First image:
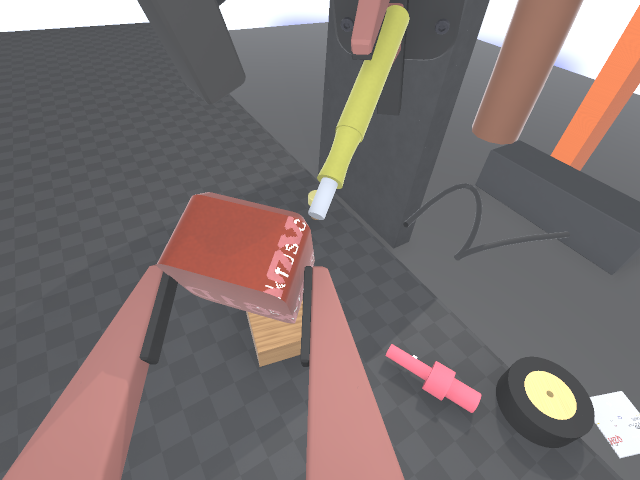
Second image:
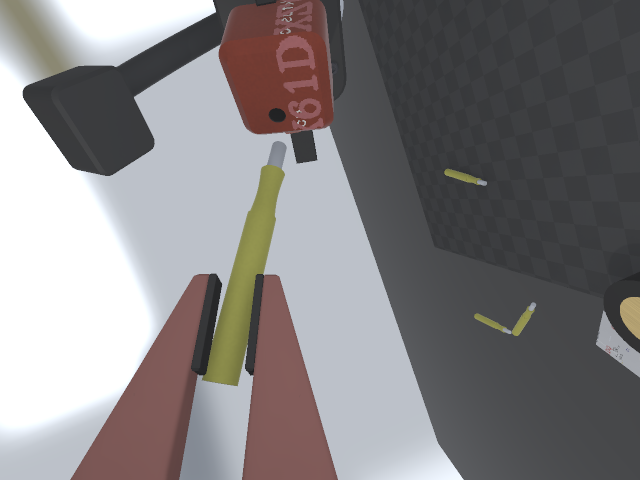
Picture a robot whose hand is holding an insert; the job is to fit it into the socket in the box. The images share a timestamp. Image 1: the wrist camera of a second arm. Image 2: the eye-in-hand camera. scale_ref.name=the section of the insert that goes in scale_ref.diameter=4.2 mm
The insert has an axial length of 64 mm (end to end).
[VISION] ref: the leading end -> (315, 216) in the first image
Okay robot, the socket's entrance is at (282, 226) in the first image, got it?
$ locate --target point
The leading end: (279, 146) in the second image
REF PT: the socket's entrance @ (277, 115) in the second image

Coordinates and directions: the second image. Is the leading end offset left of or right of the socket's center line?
Right
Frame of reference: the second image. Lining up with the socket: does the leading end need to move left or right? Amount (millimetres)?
Left, 1.5 mm
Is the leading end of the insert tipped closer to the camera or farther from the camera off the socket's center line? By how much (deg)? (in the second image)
Closer, 7.7°
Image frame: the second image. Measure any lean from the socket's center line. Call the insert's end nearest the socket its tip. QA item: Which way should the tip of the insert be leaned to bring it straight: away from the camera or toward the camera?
The tip should be leaned 7.7° away from the camera.
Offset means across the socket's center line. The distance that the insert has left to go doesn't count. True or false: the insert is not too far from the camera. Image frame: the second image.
False
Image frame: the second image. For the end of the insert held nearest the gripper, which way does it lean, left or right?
left
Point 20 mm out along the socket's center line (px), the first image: (307, 160)
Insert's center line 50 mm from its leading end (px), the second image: (236, 318)
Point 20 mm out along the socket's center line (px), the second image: (271, 169)
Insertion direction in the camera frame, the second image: [0.01, -0.85, 0.53]
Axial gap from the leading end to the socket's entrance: 4.4 mm
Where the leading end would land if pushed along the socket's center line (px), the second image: (280, 135)
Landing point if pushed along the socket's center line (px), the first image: (310, 232)
